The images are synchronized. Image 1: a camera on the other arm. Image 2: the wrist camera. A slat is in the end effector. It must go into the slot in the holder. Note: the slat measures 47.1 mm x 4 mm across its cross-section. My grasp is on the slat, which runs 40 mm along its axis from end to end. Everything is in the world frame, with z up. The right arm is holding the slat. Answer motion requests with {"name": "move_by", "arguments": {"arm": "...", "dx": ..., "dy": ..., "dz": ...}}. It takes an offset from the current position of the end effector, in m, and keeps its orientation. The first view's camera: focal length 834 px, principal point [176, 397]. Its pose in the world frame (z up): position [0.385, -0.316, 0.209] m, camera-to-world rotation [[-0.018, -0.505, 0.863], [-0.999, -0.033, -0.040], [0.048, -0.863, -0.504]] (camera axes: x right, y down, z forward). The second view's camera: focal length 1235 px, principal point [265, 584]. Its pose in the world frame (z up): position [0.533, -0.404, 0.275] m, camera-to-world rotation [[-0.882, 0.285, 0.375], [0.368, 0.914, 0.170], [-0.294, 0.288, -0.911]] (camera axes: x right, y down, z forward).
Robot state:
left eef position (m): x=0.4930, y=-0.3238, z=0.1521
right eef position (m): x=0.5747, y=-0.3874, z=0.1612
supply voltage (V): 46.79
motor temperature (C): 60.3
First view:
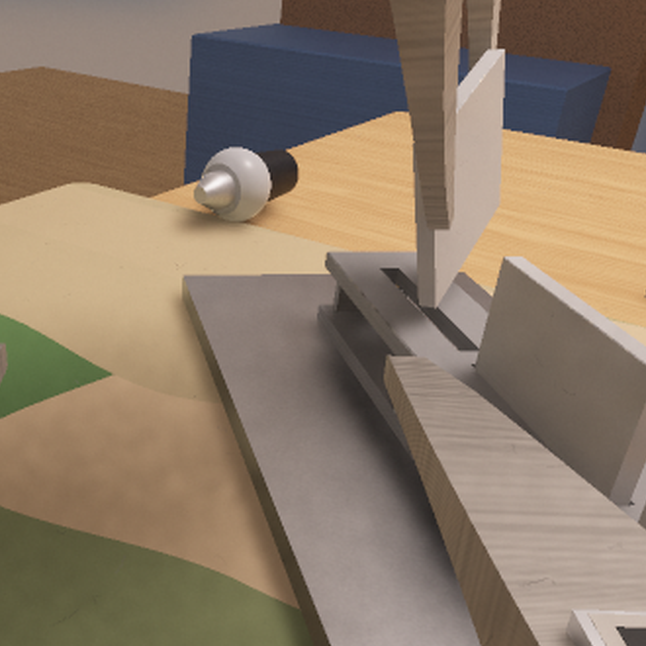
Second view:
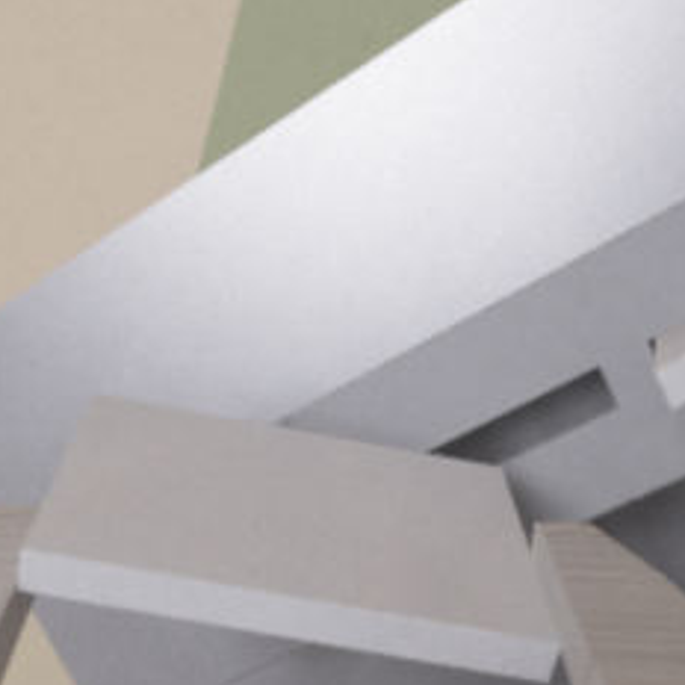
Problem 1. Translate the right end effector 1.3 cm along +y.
{"name": "move_by", "arguments": {"arm": "right", "dx": 0.0000, "dy": 0.0130, "dz": 0.0000}}

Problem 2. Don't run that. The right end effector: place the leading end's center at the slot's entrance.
{"name": "move_by", "arguments": {"arm": "right", "dx": -0.0099, "dy": 0.0098, "dz": -0.0102}}
